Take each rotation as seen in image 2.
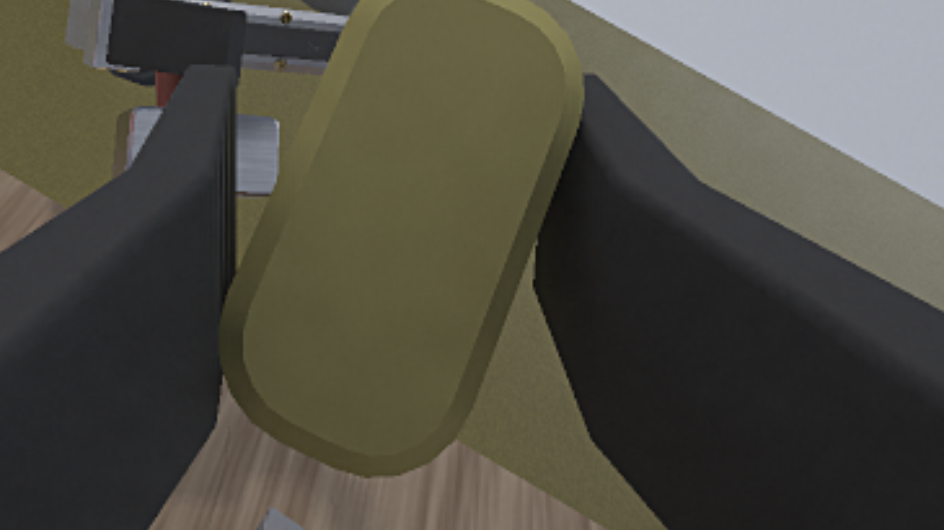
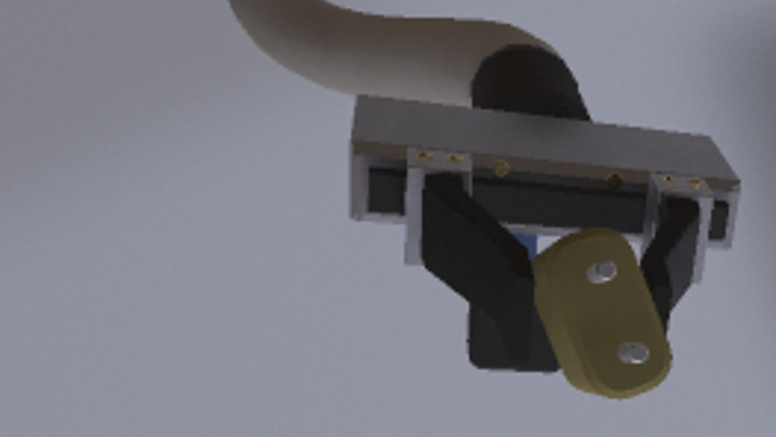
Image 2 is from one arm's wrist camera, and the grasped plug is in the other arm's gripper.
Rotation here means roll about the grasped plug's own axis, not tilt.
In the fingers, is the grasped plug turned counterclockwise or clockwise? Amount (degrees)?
counterclockwise, 23°

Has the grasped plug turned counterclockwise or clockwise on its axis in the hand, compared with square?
counterclockwise
